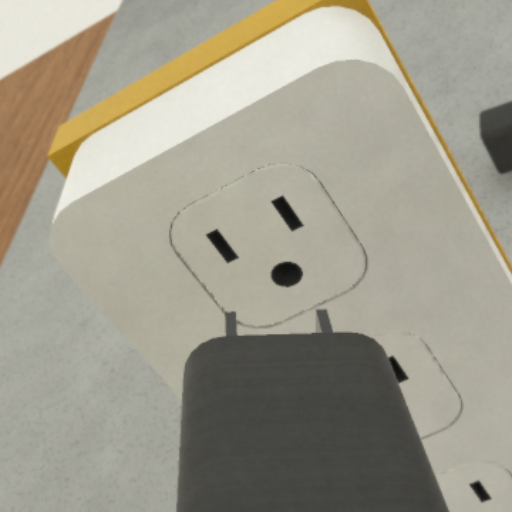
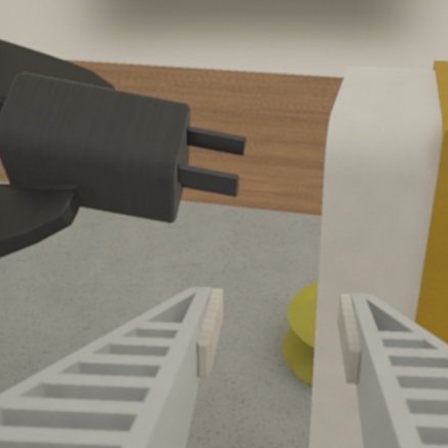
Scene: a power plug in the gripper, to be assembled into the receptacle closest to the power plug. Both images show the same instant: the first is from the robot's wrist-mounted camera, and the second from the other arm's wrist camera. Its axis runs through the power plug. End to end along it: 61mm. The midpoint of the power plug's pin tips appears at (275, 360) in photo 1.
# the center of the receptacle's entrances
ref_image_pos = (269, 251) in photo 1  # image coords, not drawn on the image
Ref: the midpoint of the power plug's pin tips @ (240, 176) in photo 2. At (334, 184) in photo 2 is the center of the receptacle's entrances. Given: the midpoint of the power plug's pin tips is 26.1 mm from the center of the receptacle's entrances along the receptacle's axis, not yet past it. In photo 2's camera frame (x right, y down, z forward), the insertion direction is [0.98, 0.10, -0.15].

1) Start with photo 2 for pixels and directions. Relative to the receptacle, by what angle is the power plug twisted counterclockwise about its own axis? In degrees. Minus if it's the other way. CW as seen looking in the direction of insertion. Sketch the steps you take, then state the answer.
Across its tip, its midline runs from (236, 197) to (244, 156)
Matched to the receptacle, that would run from (238, 187) to (242, 167)
So it's rolled about 31° clockwise
=> -31

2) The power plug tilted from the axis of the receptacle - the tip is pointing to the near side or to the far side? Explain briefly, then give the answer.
Tip at (240, 176)
50 mm back along its center line: (58, 143)
If it were straight, that would be at (70, 164)
The difference has a component of 16.2 px to the near side
At about 1.72 px/mm, that's 16.2 / 1.72 = 9.4 mm
Its back end leans asin(9.4 / 50) = 11° that way, so its tip points to the far side
=> Far side

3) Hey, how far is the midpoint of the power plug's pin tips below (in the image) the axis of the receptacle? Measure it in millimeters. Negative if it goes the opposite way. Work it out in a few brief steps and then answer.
Tip at (240, 176), receptacle at (334, 184)
Gap along the axis ≈ 26.1 mm
Pushed straight in, it lands at (334, 183)
Its miss has a component of 0.7 px toward the top of the picture
Scale that way ≈ 3.79 px/mm
Offset = 0.7 / 3.79 = 0.2 mm
=> -0.2

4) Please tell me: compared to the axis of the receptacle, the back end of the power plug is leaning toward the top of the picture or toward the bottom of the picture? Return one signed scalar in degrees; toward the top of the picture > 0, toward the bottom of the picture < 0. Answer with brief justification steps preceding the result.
Tip at (240, 176)
50 mm back along its center line: (58, 143)
If it were straight, that would be at (70, 164)
The difference has a component of 19.9 px toward the top of the picture
At about 3.67 px/mm, that's 19.9 / 3.67 = 5.4 mm
Its back end leans asin(5.4 / 50) = 6° that way, so its tip points toward the bottom of the picture
=> 6

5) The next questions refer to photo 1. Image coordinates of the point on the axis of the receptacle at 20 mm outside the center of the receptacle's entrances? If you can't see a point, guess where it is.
(275, 331)

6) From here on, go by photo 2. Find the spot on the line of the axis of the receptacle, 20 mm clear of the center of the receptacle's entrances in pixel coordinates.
(261, 179)

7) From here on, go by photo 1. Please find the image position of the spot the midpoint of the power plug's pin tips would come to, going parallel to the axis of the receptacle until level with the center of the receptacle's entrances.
(268, 251)
